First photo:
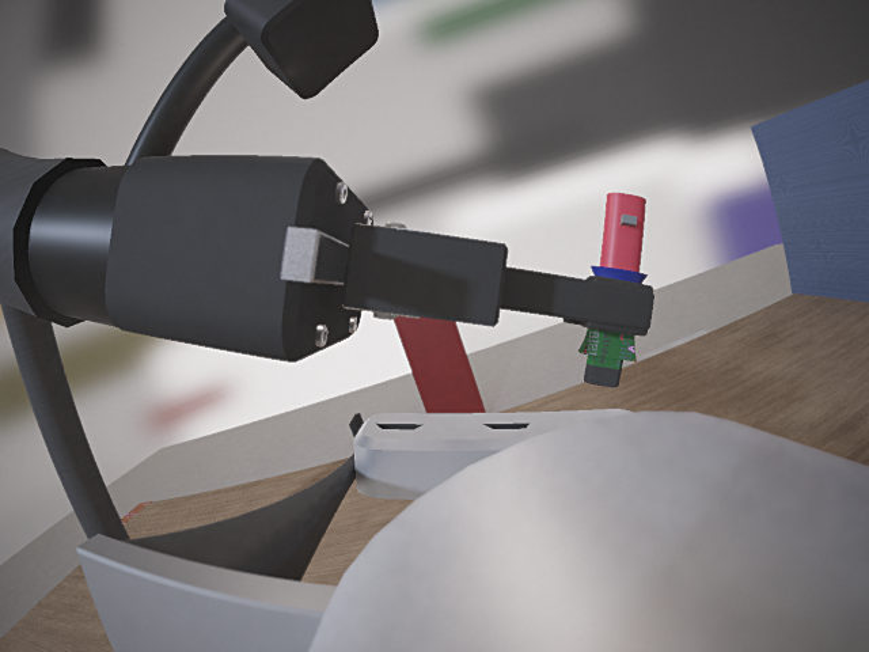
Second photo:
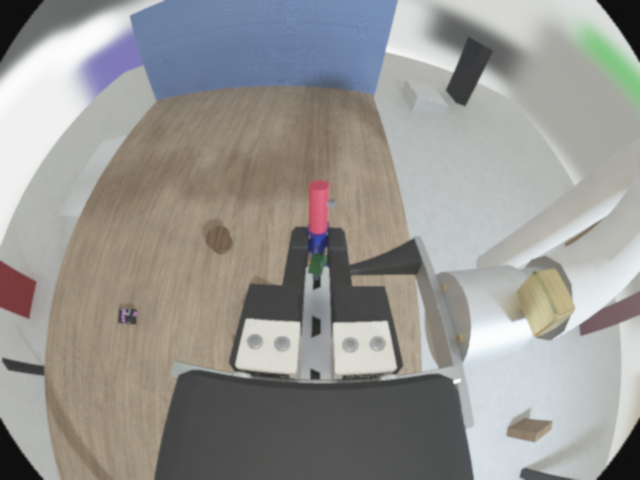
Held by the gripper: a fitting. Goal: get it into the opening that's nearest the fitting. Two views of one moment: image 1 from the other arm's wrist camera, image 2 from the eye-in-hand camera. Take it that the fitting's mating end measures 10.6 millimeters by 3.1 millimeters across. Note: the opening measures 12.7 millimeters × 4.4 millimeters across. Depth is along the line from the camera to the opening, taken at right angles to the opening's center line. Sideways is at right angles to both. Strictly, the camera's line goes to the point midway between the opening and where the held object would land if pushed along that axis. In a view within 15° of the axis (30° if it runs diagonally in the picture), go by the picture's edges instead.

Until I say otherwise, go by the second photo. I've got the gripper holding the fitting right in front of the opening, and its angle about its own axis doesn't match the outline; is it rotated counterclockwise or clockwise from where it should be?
It's rotated 11° clockwise from where it should be.
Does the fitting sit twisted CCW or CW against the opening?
It sits twisted 11° CW.
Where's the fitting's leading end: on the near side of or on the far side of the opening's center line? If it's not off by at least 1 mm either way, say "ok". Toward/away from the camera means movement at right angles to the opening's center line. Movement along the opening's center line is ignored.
Near side
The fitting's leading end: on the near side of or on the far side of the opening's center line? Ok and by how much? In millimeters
Near side, 3 mm
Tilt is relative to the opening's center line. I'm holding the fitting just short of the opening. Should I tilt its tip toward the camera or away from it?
Away from the camera.
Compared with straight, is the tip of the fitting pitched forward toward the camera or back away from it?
The tip is pitched forward toward the camera.
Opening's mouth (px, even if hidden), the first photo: [609, 421]
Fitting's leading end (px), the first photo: [601, 385]
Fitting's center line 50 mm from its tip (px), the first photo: [625, 208]
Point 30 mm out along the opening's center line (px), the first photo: [615, 317]
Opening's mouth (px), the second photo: [317, 281]
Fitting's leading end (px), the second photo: [317, 274]
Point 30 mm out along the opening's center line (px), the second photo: [317, 246]
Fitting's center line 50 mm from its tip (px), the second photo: [319, 191]
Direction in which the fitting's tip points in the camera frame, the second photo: [-0.02, 0.80, 0.60]
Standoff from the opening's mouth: 11 mm
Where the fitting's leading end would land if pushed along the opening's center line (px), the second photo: [317, 285]
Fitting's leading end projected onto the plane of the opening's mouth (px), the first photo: [599, 422]
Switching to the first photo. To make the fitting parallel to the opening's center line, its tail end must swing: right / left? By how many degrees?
Left, 7 degrees
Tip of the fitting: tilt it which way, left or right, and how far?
7° to the right
